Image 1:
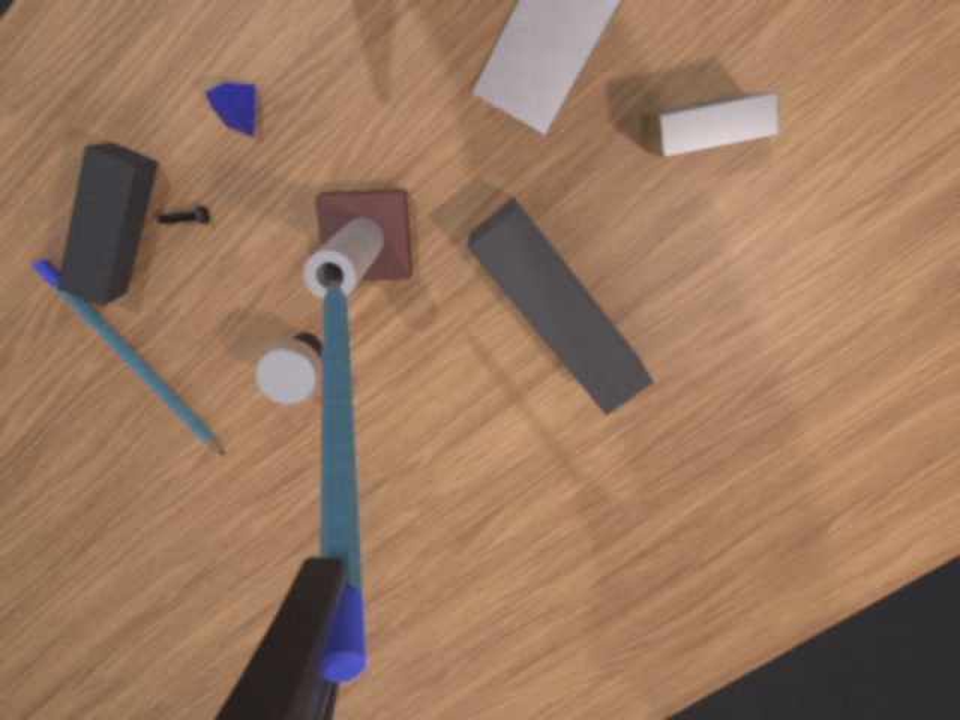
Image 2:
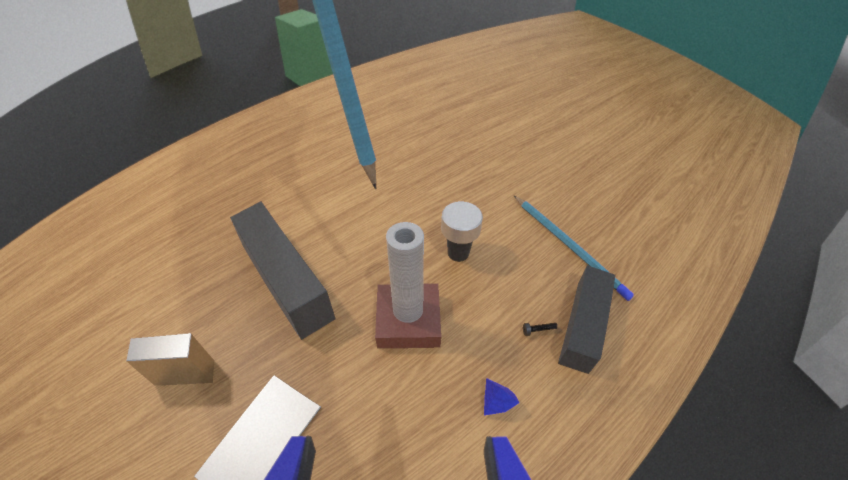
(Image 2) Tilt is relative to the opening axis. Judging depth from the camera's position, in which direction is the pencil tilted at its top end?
Away from the camera's position
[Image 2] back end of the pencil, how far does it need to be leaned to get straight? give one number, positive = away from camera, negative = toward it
-13°
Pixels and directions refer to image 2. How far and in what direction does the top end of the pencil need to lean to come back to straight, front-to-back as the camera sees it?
13° toward the camera
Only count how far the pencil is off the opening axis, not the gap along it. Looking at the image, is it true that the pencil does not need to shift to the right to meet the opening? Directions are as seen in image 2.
No
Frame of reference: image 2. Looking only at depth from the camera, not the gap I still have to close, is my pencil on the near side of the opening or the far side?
It's on the near side.
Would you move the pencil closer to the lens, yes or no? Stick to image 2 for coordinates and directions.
No
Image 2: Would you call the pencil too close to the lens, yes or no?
Yes
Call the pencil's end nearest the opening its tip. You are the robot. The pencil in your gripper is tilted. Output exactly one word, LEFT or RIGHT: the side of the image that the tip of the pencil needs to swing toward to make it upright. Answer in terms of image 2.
LEFT
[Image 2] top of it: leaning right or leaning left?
left
